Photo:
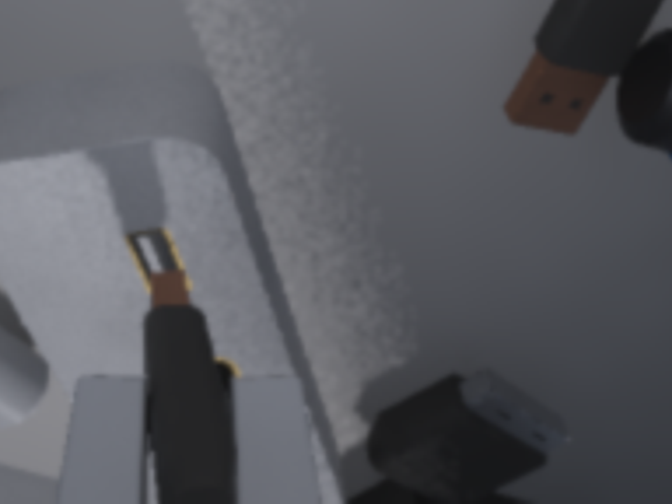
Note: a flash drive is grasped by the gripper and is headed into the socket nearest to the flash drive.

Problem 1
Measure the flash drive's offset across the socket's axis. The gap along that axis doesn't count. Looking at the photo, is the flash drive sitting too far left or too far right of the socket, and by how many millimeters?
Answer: Too far right, 1 mm

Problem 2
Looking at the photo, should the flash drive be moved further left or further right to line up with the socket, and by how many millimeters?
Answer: Further left, 1 mm

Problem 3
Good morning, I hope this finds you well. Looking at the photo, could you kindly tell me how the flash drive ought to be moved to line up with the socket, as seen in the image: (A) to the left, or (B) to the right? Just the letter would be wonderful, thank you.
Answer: A

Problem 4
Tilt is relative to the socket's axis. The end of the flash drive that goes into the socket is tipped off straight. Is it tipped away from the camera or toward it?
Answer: away

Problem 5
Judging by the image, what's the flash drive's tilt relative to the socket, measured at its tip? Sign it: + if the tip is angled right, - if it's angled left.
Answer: -5°

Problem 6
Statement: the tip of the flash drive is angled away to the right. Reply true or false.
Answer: false

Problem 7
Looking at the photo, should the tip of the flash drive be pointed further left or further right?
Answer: It should be pointed further right.

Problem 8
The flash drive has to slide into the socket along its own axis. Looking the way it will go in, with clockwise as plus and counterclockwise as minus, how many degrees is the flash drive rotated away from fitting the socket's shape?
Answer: +15°

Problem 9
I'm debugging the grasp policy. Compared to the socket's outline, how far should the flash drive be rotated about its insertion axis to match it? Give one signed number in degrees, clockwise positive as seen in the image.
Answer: -15°
